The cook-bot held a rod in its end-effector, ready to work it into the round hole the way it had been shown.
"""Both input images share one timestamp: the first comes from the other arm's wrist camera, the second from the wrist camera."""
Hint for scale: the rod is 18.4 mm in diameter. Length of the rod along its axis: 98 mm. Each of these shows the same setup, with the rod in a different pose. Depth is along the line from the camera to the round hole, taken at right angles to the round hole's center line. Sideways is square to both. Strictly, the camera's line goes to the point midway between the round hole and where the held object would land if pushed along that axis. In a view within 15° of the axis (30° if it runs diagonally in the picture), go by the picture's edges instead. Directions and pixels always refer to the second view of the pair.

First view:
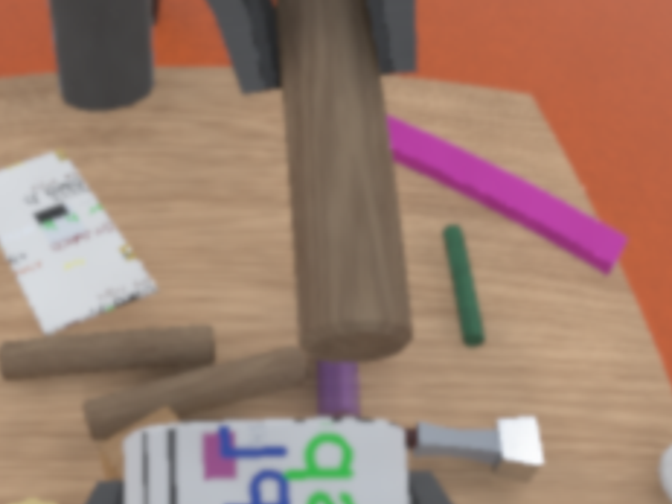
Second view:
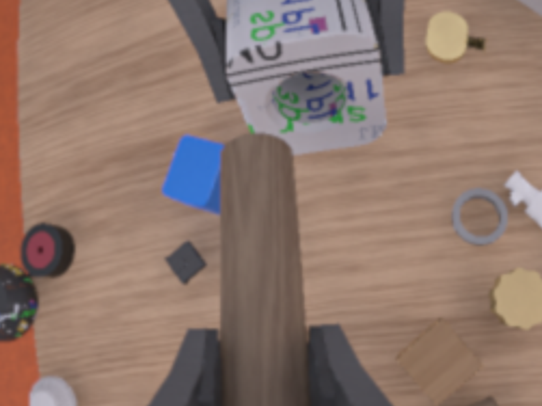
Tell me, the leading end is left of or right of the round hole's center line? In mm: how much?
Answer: 15 mm left
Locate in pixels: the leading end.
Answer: [256, 152]

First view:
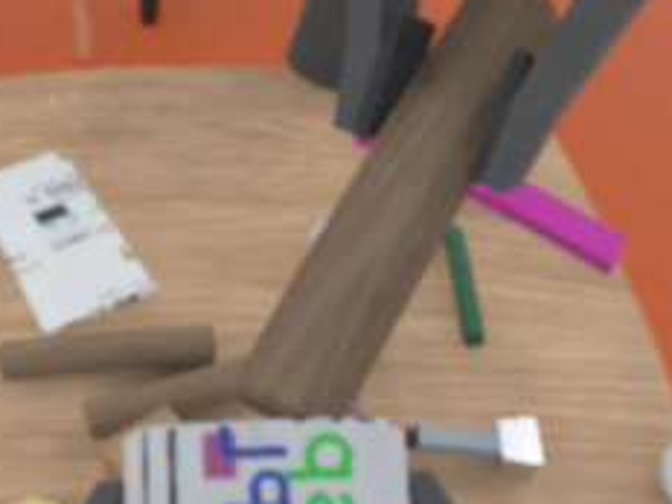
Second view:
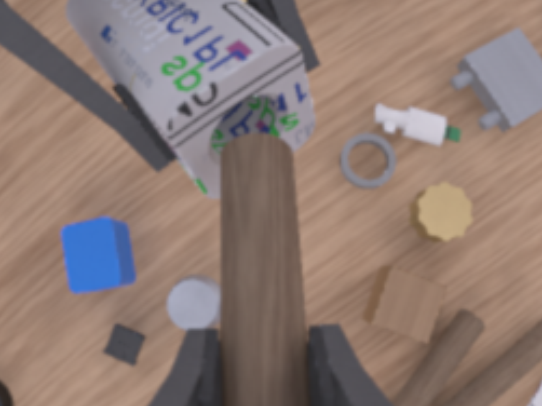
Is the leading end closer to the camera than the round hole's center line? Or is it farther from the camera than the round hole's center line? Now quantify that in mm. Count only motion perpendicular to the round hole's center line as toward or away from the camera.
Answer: 1 mm farther
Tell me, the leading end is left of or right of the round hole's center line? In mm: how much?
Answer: 2 mm left
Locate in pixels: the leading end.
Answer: [256, 152]

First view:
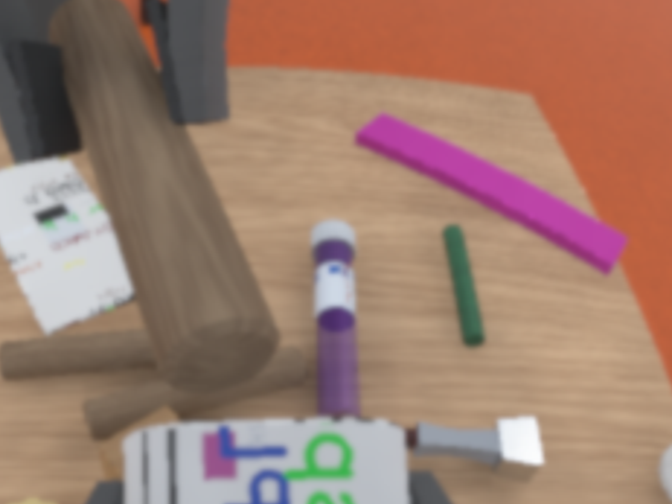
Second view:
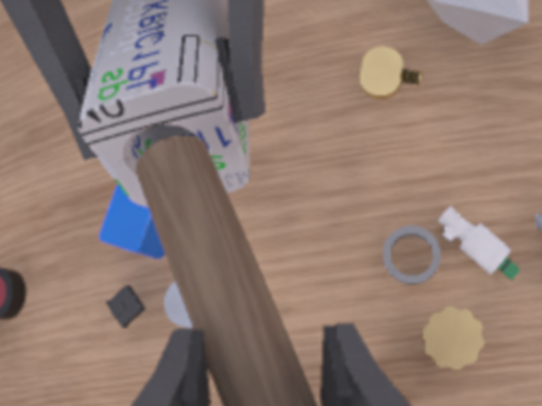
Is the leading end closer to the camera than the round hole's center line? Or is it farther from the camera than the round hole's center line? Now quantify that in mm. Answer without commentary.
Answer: 12 mm closer
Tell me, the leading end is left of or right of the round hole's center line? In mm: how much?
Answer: 1 mm right
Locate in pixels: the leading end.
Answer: [169, 156]

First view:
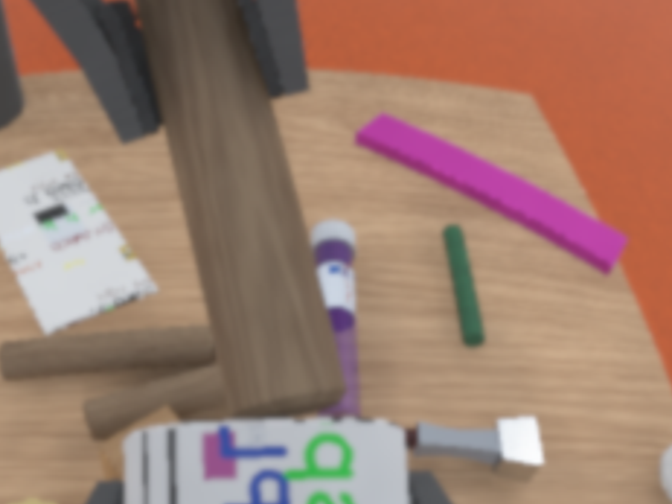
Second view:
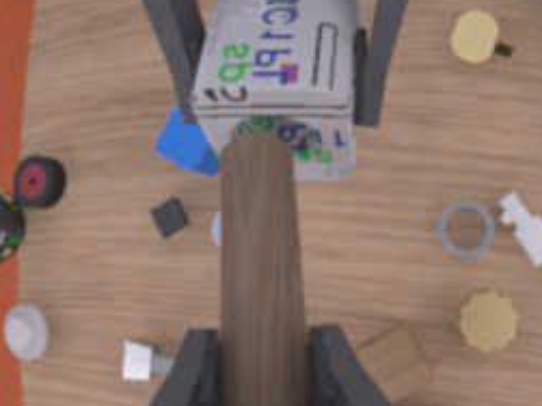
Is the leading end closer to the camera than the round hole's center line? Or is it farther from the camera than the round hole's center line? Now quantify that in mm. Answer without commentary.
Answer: 2 mm closer
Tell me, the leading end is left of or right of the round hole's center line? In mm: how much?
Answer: 5 mm left
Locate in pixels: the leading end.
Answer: [256, 152]

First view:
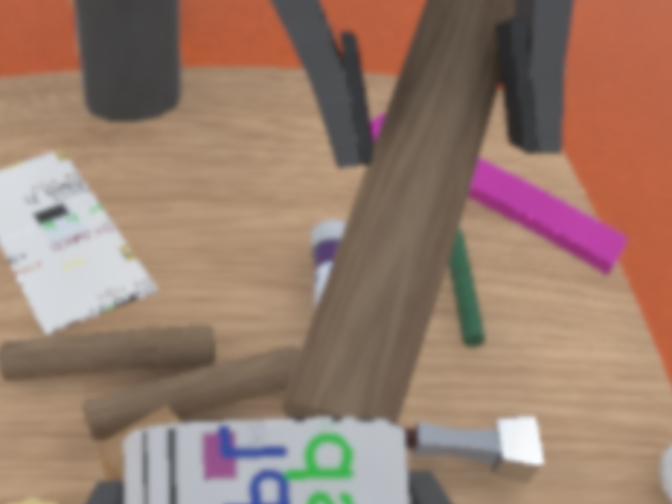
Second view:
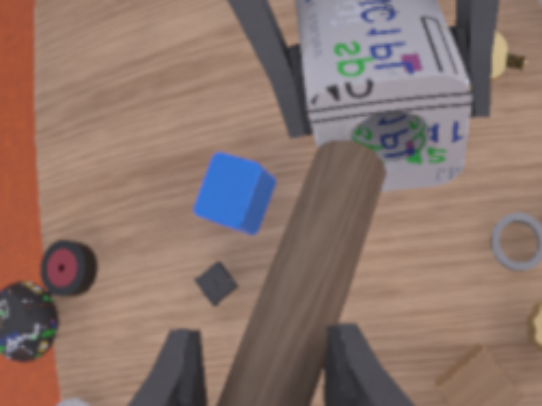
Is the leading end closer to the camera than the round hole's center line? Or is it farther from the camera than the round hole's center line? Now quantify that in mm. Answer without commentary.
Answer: 1 mm farther
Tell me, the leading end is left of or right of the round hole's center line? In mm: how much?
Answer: 11 mm left
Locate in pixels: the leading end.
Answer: [351, 160]
